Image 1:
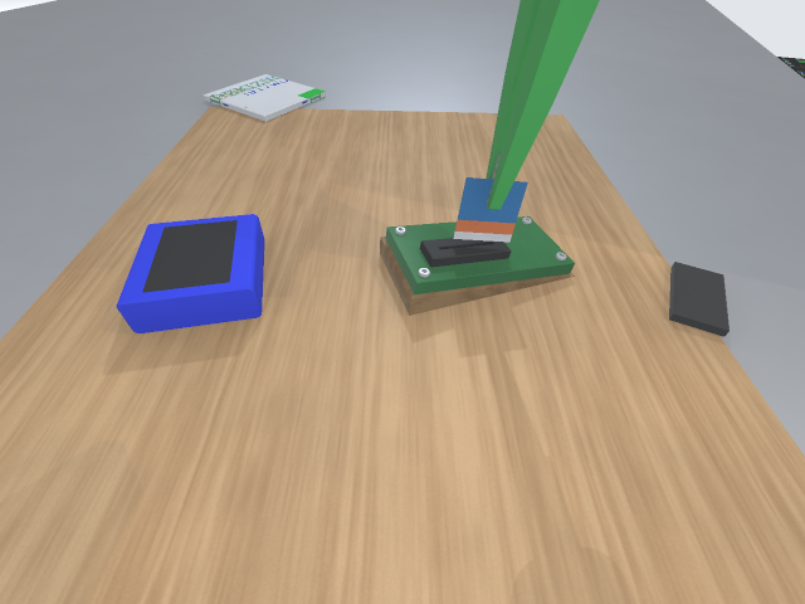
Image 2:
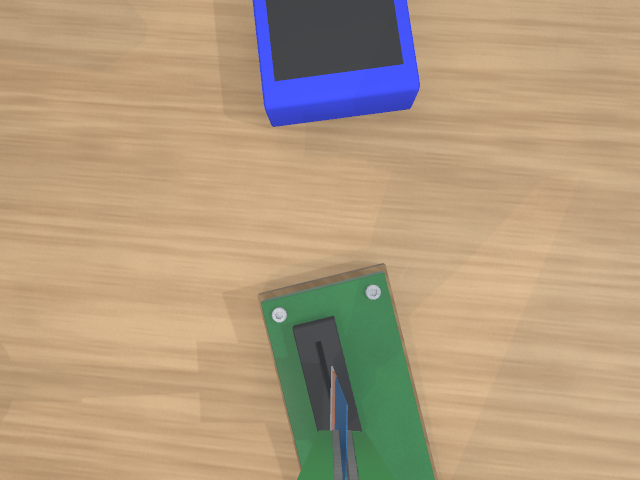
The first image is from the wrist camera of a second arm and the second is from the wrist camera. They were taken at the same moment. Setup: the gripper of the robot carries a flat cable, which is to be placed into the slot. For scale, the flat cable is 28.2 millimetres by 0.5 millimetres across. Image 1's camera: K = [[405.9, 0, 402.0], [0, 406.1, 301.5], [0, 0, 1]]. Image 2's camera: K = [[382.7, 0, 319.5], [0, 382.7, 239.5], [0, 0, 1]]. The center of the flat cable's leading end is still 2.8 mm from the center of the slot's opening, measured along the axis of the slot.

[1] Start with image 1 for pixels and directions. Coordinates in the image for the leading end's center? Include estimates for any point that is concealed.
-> (481, 240)

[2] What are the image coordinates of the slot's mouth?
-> (467, 245)

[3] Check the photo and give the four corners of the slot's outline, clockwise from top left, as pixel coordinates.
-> (438, 246), (492, 241), (494, 243), (440, 249)

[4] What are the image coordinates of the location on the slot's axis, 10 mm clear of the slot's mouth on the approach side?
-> (472, 227)

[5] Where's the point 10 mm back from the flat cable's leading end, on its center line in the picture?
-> (486, 221)

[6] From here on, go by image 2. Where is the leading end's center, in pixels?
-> (331, 409)

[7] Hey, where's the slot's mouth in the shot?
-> (328, 385)

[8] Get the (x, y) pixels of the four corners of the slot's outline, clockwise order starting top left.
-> (315, 342), (320, 341), (341, 427), (336, 428)

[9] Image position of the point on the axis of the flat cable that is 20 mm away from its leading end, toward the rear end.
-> (340, 440)

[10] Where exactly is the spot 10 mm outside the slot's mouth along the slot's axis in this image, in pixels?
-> (328, 397)

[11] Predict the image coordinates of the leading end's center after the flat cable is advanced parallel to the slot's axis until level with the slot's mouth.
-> (330, 405)

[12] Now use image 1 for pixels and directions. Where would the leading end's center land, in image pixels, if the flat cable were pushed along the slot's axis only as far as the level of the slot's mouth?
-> (480, 245)

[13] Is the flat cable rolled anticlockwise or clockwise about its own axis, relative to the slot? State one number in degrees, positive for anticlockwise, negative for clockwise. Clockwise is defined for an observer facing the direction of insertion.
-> -15

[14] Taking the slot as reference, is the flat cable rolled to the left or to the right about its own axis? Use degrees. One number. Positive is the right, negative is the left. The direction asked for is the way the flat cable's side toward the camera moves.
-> -15

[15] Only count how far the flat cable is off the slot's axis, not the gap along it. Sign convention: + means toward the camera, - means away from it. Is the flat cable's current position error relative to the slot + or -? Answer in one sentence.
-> The error is -.

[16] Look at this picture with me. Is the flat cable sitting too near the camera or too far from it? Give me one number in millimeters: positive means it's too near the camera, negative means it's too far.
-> -3.4 mm

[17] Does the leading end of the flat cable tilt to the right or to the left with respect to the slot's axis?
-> right

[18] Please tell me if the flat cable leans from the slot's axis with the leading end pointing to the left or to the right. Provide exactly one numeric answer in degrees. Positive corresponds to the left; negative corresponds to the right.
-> -3

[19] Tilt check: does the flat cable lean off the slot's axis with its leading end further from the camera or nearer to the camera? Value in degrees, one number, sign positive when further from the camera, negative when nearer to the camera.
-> -5

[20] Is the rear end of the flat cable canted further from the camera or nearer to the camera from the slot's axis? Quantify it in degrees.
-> 5 deg further

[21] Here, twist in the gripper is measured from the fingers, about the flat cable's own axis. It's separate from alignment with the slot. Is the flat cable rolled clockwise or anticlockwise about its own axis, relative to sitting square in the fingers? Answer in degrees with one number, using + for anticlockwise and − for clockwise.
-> 0

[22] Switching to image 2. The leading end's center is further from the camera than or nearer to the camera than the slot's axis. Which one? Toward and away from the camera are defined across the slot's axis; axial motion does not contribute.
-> further

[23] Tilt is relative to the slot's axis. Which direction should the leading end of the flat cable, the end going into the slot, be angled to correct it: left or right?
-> right

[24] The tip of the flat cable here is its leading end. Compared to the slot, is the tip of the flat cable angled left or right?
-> Left.
